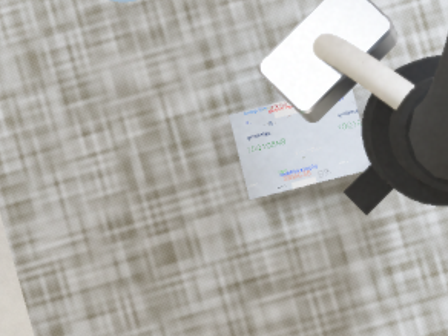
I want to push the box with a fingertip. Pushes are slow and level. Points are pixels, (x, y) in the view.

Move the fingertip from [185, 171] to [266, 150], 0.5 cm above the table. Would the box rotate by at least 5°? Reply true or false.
false
